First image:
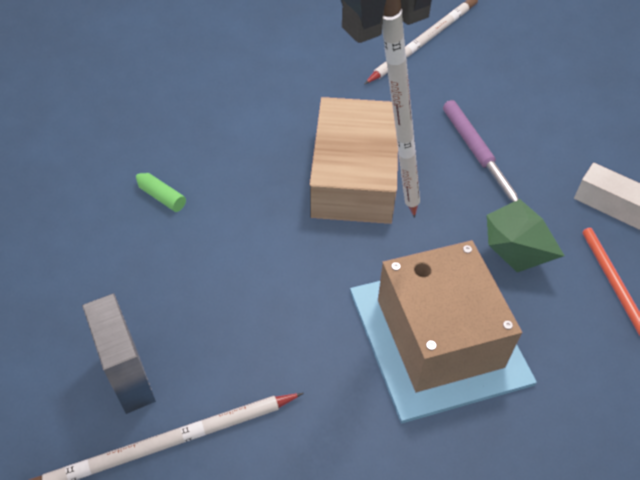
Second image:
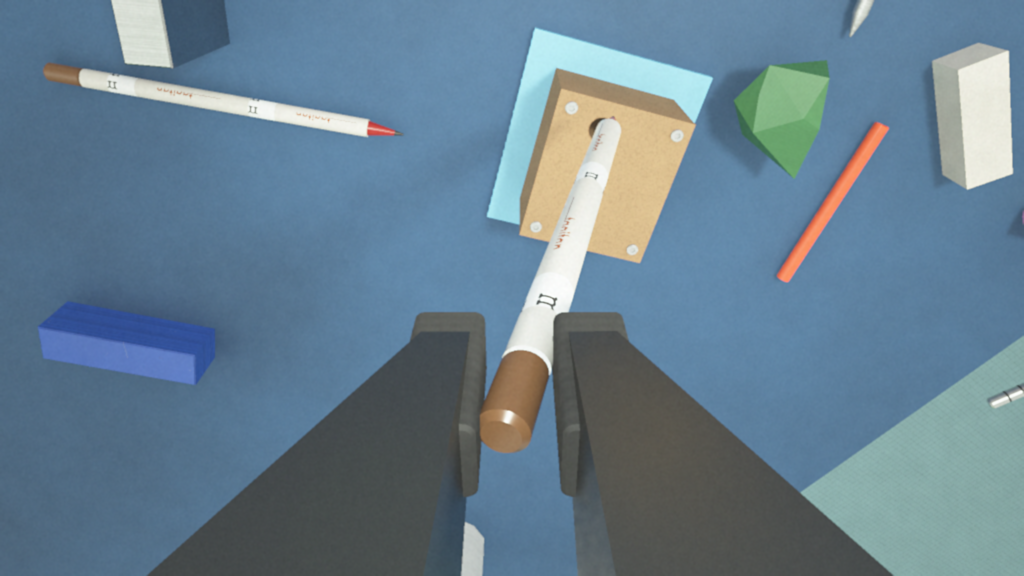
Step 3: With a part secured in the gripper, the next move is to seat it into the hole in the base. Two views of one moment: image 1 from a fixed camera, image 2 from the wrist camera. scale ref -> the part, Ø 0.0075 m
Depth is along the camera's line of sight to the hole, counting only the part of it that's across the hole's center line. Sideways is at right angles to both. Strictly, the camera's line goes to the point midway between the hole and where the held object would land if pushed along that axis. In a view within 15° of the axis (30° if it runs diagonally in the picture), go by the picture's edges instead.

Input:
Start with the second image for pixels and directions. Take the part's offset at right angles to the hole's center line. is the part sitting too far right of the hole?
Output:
yes
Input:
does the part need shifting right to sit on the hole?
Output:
no
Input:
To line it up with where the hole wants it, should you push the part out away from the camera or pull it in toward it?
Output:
Push out
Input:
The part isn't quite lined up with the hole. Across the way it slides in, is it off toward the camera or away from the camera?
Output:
toward
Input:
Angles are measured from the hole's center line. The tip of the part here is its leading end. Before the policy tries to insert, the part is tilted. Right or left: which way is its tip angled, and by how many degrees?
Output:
Right, 12 degrees
